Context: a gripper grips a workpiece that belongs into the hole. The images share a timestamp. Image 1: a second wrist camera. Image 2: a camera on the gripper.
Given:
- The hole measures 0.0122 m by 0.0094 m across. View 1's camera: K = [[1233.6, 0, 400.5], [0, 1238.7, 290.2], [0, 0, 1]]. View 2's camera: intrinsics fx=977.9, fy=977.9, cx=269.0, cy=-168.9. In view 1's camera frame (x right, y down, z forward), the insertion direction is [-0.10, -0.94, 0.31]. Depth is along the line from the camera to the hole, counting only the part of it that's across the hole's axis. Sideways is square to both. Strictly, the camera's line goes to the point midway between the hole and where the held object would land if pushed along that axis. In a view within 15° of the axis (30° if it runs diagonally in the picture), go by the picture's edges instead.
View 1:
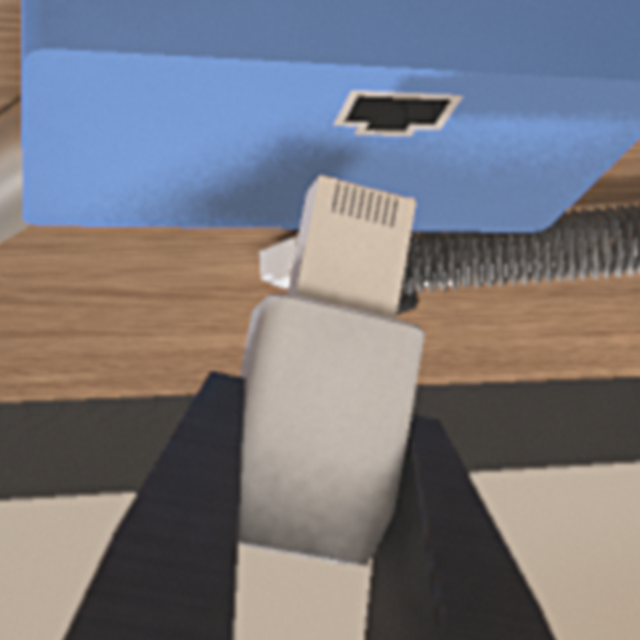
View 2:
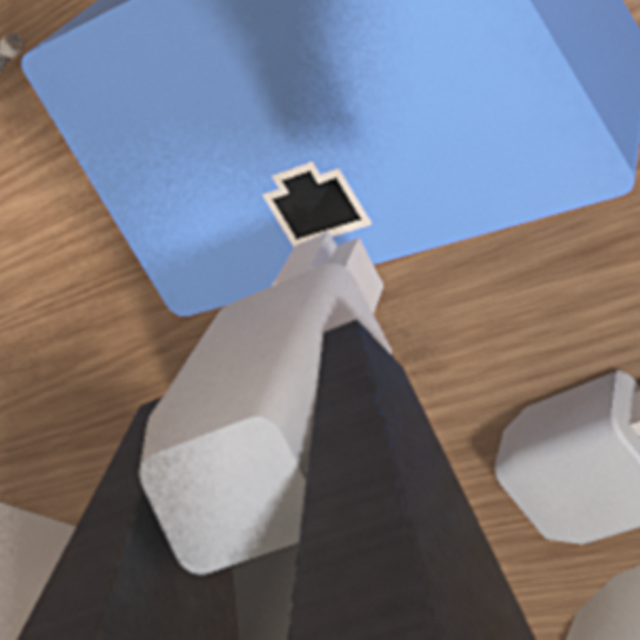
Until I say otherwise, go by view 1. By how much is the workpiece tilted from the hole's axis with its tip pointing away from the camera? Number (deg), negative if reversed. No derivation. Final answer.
-3.8

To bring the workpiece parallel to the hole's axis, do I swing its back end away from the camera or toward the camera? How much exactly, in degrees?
Toward, 3.8°

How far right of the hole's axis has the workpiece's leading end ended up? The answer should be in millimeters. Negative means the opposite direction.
-5

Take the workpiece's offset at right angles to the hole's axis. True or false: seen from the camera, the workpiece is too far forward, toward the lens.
True

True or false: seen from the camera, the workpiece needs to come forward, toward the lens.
False

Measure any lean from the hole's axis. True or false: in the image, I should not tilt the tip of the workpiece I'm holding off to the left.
False
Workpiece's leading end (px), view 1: [361, 194]
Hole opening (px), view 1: [397, 110]
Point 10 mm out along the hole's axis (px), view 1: [405, 184]
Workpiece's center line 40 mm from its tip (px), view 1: [296, 538]
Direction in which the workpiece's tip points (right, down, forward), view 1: [0.17, -0.95, 0.24]
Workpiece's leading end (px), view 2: [332, 276]
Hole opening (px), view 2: [316, 209]
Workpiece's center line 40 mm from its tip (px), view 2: [234, 483]
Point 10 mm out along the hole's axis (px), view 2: [289, 254]
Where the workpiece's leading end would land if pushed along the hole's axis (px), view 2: [364, 215]
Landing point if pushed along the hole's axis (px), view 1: [351, 96]
